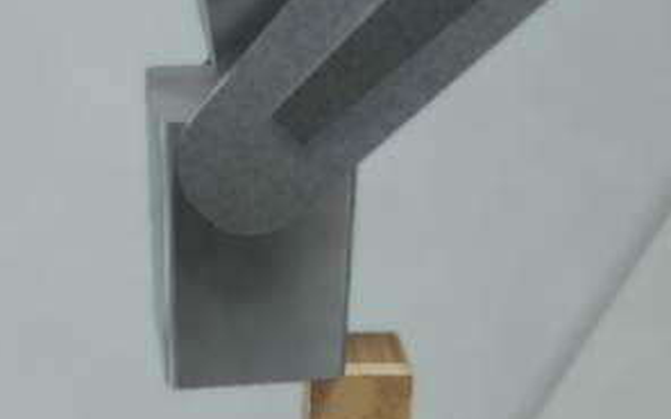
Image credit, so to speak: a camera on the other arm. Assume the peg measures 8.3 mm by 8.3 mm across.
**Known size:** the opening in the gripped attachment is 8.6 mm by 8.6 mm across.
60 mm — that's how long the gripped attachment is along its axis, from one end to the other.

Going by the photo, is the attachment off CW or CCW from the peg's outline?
It's off 7° CCW.

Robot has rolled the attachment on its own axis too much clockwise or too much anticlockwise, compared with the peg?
anticlockwise

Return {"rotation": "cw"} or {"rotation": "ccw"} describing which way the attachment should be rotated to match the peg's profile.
{"rotation": "cw"}

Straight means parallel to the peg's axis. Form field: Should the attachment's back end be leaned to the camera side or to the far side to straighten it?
The back end should be leaned 6° to the far side.

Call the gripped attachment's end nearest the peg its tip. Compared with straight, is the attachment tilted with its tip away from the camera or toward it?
It's tilted with its tip away from the camera.

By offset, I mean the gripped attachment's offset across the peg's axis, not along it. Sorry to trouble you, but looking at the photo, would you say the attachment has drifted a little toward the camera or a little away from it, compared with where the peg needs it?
toward

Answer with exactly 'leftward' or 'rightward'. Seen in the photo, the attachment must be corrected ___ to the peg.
rightward

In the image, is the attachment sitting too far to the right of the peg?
No

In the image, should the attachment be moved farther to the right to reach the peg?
Yes

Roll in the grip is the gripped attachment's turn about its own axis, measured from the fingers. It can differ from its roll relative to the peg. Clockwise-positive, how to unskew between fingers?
+7°

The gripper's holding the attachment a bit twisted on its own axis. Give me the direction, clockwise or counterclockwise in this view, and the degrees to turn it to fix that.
Clockwise, 7°

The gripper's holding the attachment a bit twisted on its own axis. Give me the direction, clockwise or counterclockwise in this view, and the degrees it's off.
Counterclockwise, 7°
